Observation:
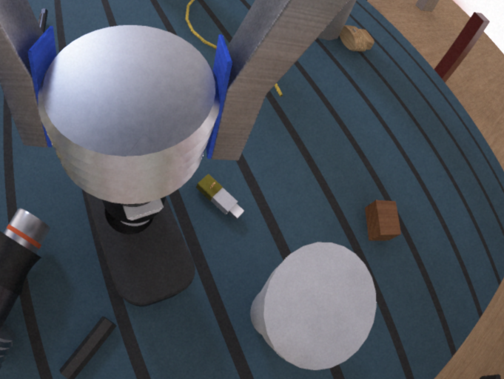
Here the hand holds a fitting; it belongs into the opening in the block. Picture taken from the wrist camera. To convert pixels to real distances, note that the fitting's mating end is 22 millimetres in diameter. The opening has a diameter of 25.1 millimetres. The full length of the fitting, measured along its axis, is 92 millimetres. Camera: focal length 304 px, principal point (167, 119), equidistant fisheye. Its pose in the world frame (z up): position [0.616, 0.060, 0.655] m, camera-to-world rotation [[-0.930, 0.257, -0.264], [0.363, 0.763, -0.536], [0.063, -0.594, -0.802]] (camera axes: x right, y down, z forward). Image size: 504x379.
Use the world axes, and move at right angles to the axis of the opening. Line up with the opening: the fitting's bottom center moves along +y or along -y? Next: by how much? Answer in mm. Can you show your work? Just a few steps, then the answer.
Move right ≈ -2.7 mm, along [-0.98, 0.21, 0.00]
Move farther from the camera ≈ -2.2 mm, along [-0.21, -0.98, 0.00]
y: -2.7 × 0.21 + -2.2 × -0.98 = 1.6 mm
Answer: +y, 1.6 mm

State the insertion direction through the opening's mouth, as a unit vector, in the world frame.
[0.00, 0.00, -1.00]

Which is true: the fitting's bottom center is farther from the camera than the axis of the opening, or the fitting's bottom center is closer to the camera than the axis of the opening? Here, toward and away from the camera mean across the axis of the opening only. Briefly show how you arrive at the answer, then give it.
Bottom at (134, 205), opening at (129, 210)
Gap along the axis ≈ 0.4 mm
Pushed straight in, it lands at (134, 205)
Its miss has a component of 4.1 px farther from the camera
Scale that way ≈ 1.86 px/mm
Offset = 4.1 / 1.86 = 2.2 mm
Answer: farther

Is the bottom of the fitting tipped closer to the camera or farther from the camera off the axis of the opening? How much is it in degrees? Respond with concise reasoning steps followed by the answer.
If it were straight, the fitting would be seen about 20° from end-on
It's seen about 19° from end-on
Its rear end leans 20 - 19 = 1° closer to the camera, so its bottom points farther from the camera
Answer: farther, 1°

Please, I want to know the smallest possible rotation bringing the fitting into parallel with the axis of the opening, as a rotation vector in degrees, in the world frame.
[1, 0, 0]

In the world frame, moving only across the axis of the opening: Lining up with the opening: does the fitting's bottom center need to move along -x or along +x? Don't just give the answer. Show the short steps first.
Move right ≈ -2.7 mm, along [-0.98, 0.21, 0.00]
Move farther from the camera ≈ -2.2 mm, along [-0.21, -0.98, 0.00]
x: -2.7 × -0.98 + -2.2 × -0.21 = 3.1 mm
Answer: +x

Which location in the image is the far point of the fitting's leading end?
(132, 186)

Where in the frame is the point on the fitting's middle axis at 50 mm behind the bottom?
(131, 159)

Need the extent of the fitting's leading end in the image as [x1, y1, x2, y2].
[113, 186, 155, 225]

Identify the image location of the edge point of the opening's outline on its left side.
(104, 212)

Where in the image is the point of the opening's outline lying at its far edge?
(127, 187)

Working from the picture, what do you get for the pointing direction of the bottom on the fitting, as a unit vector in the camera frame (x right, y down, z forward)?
[-0.08, 0.57, 0.81]

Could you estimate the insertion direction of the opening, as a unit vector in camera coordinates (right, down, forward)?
[-0.06, 0.59, 0.80]

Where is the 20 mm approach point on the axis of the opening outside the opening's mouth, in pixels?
(127, 195)
